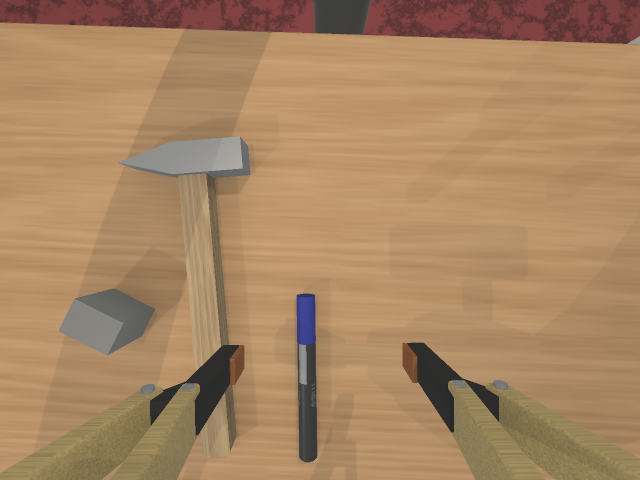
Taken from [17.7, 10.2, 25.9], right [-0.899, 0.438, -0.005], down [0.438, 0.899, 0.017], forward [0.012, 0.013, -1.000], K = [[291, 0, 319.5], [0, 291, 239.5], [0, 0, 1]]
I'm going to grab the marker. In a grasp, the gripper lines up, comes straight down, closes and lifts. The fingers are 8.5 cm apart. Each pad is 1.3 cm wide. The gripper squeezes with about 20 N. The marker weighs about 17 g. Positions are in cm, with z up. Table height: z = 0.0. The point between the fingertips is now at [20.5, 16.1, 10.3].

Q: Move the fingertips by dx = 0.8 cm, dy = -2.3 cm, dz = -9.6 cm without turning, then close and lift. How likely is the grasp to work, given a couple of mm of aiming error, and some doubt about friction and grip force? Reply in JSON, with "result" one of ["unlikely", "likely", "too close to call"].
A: {"result": "too close to call"}

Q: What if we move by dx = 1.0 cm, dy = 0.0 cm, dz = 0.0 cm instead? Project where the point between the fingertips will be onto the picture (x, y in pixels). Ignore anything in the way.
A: [307, 363]

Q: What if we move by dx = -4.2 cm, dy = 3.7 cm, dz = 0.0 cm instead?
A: [423, 383]
